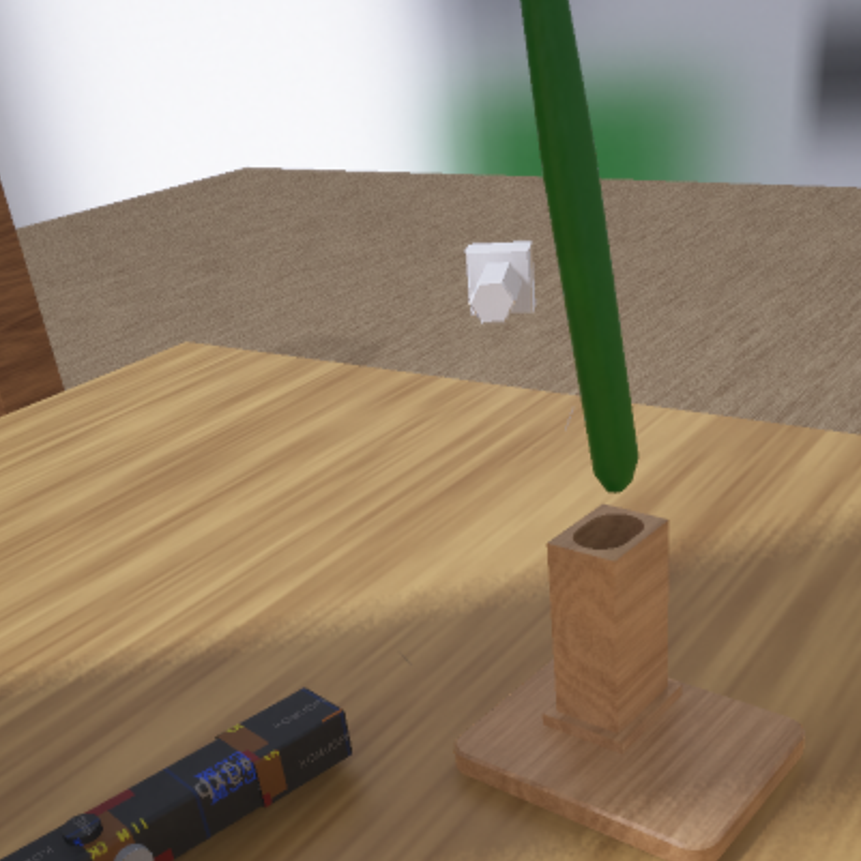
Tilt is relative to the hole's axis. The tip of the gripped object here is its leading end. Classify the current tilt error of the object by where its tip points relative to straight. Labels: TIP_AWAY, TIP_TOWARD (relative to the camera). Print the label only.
TIP_AWAY

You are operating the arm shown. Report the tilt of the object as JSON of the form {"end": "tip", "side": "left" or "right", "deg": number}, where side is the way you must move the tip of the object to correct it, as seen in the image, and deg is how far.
{"end": "tip", "side": "left", "deg": 7}

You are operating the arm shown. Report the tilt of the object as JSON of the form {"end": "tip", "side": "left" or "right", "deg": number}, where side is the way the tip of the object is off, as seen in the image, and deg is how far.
{"end": "tip", "side": "right", "deg": 7}

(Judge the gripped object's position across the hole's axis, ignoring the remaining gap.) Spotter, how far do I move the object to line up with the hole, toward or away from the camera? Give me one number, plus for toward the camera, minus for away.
+3 mm

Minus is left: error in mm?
2 mm

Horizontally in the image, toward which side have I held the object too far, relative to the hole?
The right.

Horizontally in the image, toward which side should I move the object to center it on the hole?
The left.
